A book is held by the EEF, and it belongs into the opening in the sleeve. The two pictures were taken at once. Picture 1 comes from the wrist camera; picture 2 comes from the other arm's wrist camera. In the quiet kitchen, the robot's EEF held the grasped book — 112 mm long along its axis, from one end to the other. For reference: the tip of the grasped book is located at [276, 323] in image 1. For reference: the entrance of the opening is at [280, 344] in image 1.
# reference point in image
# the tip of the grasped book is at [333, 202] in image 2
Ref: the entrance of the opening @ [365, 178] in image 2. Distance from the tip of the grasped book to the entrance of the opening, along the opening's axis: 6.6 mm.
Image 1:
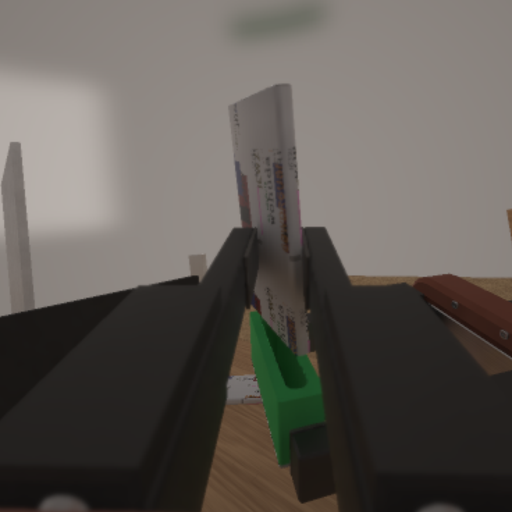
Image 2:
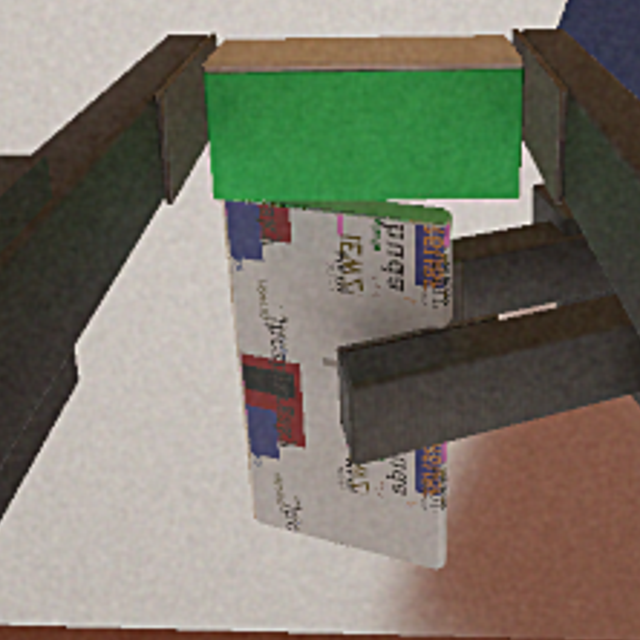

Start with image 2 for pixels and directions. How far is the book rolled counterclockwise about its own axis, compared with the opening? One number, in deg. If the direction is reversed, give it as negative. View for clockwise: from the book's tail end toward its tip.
12.4
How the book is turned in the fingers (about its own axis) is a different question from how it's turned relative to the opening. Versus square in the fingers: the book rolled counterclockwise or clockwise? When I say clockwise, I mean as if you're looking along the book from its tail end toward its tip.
Counterclockwise
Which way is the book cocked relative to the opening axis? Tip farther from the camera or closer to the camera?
Closer
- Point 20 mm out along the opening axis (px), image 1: [279, 307]
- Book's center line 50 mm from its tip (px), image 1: [267, 232]
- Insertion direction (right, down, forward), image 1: [0.02, 0.98, 0.21]
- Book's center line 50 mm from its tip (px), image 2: [340, 364]
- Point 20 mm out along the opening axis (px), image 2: [367, 251]
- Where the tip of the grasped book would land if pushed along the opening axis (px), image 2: [332, 178]
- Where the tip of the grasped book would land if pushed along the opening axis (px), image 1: [276, 335]
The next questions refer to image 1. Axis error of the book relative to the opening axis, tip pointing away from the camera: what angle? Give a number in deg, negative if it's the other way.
1.1
